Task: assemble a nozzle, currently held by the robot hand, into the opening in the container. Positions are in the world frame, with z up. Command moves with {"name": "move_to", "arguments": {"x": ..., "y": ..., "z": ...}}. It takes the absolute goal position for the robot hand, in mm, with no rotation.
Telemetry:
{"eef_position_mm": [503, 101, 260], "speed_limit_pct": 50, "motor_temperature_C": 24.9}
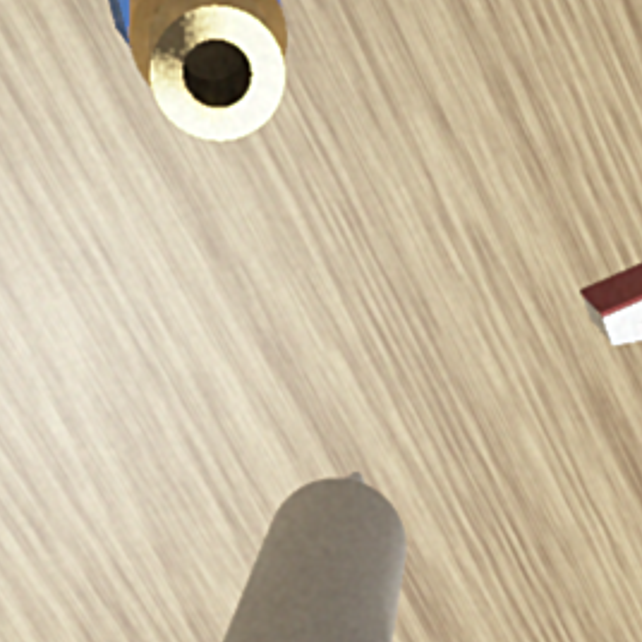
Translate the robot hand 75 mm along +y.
{"name": "move_to", "arguments": {"x": 503, "y": 176, "z": 260}}
